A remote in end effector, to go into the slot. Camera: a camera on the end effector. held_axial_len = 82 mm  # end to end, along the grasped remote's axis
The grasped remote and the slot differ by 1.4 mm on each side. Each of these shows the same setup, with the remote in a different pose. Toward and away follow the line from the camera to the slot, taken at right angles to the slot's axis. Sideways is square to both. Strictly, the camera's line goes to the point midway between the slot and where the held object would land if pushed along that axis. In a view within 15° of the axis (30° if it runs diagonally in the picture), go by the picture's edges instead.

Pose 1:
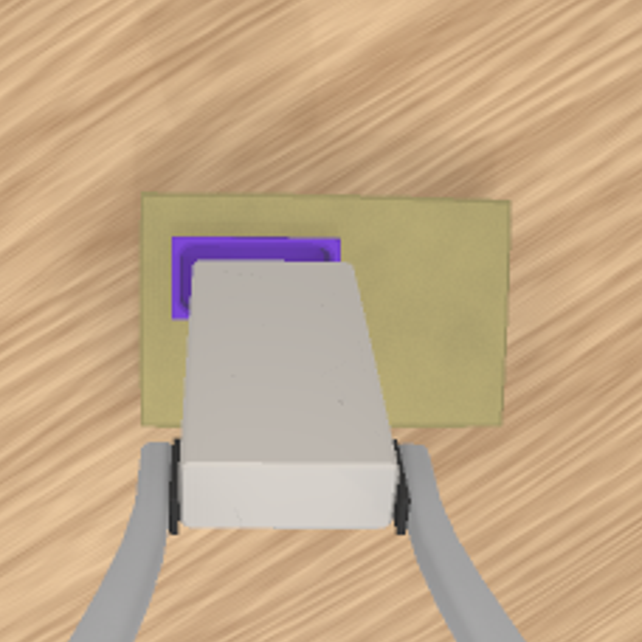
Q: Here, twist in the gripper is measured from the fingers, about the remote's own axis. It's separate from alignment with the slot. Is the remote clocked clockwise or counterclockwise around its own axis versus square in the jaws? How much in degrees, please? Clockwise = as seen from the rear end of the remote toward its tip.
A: 0°
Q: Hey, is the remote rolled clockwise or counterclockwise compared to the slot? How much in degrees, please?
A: 0°
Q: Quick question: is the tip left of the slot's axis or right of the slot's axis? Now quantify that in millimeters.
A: right, 2.5 mm

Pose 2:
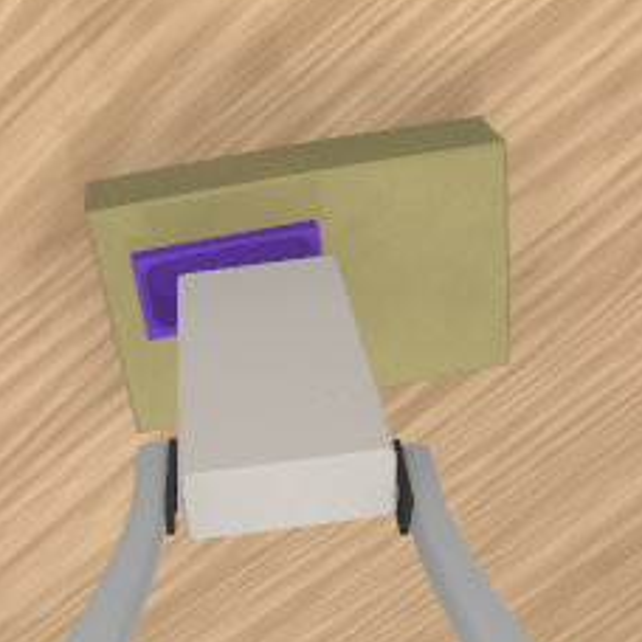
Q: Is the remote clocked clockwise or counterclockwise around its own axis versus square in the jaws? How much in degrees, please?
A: counterclockwise, 8°
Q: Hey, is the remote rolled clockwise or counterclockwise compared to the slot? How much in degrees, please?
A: clockwise, 2°
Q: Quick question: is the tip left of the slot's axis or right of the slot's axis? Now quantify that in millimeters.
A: right, 6.2 mm

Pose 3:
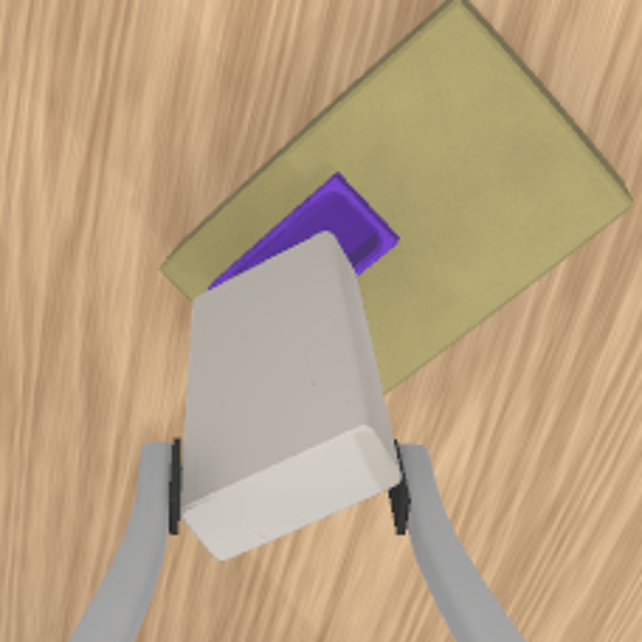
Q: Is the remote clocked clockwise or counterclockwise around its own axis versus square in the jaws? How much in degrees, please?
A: counterclockwise, 31°
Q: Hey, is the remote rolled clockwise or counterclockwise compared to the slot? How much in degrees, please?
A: clockwise, 16°
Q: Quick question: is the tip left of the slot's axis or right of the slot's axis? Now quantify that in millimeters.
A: left, 3.8 mm

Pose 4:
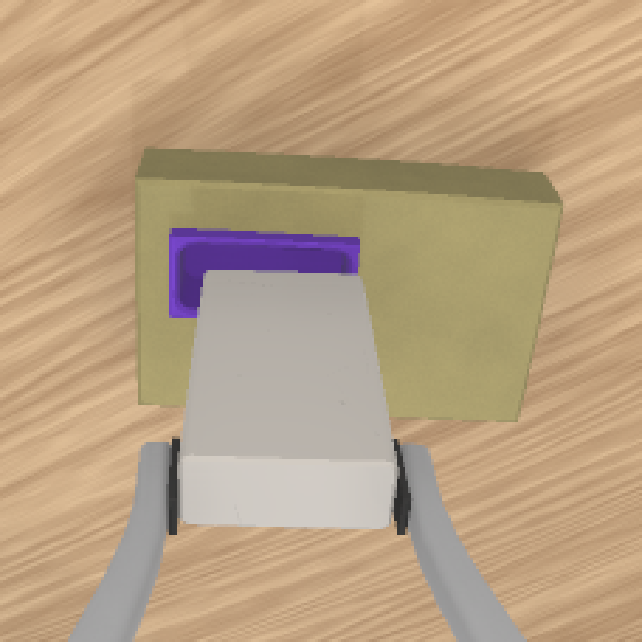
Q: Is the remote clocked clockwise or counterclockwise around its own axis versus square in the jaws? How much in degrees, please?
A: 0°
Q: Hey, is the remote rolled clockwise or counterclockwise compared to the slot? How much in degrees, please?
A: counterclockwise, 1°
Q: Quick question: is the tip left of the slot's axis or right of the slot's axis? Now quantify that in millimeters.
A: right, 5.0 mm

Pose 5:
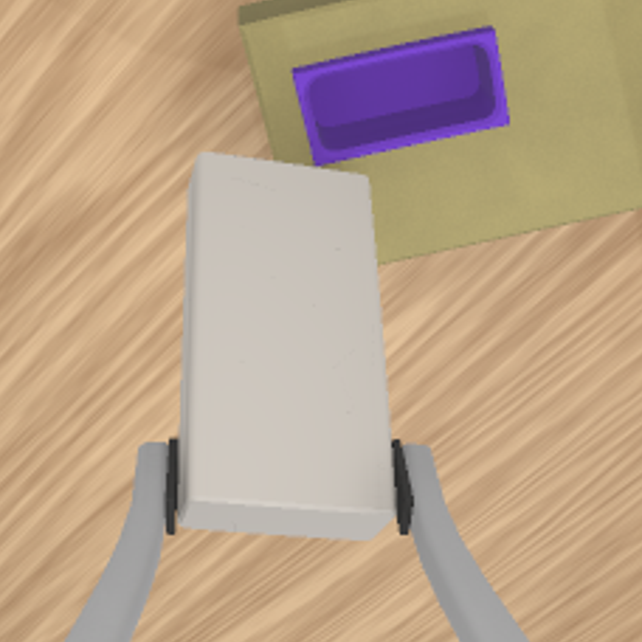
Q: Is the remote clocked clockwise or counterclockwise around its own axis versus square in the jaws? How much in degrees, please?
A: clockwise, 11°
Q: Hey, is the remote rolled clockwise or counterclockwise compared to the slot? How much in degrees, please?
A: clockwise, 26°
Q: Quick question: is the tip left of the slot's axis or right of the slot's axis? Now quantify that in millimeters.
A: left, 33.4 mm
